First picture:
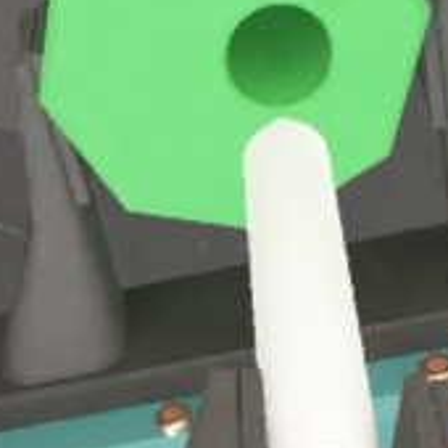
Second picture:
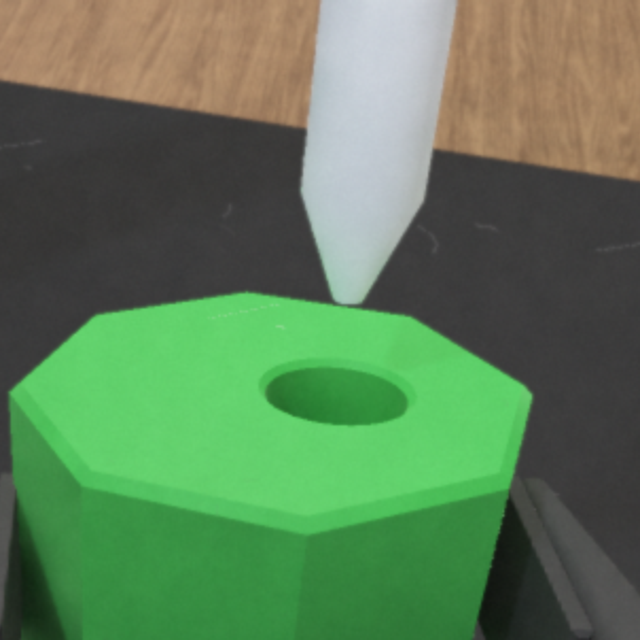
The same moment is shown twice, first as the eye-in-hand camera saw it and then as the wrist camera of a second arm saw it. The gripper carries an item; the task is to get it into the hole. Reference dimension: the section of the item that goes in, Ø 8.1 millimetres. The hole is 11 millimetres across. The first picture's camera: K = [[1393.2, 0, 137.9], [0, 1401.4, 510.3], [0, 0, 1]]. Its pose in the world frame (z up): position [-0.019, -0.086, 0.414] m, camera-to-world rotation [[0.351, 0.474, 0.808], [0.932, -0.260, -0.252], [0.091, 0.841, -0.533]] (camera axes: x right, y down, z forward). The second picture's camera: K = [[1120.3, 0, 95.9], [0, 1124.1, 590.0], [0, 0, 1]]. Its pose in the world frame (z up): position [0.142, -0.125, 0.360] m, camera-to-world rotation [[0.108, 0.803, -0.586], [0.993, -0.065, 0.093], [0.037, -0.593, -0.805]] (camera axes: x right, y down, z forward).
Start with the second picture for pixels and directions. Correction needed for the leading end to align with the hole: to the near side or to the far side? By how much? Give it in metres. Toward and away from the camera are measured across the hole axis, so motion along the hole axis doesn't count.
0.003 m to the far side
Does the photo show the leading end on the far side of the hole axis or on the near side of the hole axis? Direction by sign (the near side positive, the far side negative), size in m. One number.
0.003
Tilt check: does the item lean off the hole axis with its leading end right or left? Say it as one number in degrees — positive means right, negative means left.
0
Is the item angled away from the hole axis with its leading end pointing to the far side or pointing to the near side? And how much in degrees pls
0 deg
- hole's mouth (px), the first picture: (279, 58)
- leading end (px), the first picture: (281, 127)
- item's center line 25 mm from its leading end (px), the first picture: (297, 255)
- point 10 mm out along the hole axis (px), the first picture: (284, 100)
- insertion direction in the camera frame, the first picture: [0.02, -0.65, 0.76]
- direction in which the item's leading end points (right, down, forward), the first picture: [0.02, -0.65, 0.76]
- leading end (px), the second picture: (347, 299)
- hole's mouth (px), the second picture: (336, 389)
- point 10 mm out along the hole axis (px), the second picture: (354, 262)
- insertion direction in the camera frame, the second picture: [0.00, 0.82, 0.58]
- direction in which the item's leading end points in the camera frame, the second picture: [0.00, 0.82, 0.58]
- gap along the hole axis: 0.009 m
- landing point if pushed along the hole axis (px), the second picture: (333, 409)
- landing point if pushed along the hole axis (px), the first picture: (277, 91)
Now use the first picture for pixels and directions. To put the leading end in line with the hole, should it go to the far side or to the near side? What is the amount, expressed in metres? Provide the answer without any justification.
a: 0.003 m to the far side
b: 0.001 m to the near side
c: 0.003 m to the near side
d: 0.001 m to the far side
c
